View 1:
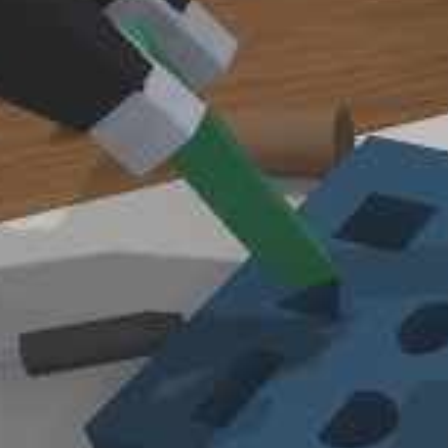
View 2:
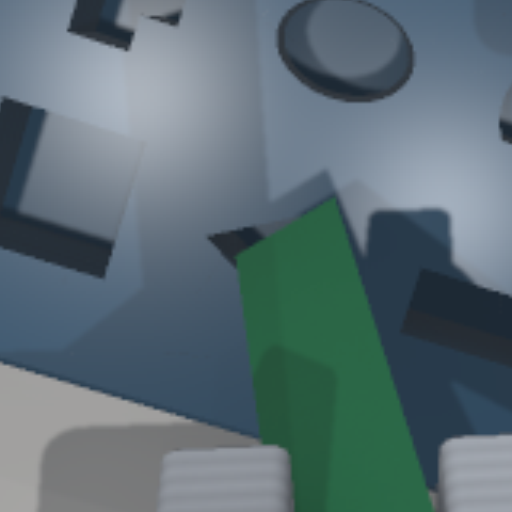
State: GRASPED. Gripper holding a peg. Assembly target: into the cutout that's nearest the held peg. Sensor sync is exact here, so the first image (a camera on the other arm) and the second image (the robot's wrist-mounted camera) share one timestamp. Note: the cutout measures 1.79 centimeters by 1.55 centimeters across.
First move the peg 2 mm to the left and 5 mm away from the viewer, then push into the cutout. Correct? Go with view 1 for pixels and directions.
Not yet. Swing the peg's rear end 21.0° to the right, pivoting on its leading end. Turn it 19.6° clockwise, as seen from its rear end. Then make that move, and guide it straight in.
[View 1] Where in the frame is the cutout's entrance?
(316, 299)
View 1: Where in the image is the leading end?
(316, 271)
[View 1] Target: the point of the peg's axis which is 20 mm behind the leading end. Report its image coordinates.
(263, 209)
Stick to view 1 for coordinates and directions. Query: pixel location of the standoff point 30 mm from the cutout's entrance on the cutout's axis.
(286, 189)
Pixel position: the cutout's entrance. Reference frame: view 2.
(278, 258)
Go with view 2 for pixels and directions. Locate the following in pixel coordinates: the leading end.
(302, 250)
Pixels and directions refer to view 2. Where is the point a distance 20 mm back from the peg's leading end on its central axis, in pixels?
(323, 339)
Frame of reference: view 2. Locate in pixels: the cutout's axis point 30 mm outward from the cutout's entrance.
(259, 312)
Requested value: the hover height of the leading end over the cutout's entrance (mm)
11 mm
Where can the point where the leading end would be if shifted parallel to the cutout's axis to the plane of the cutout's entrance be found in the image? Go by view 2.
(306, 234)
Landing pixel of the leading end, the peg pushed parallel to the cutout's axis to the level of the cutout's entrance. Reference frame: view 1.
(326, 310)
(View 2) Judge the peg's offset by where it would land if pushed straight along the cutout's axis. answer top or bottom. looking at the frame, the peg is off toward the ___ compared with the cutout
top
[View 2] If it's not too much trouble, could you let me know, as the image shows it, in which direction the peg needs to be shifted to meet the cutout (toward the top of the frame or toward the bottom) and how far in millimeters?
Toward the bottom of the frame, 3 mm
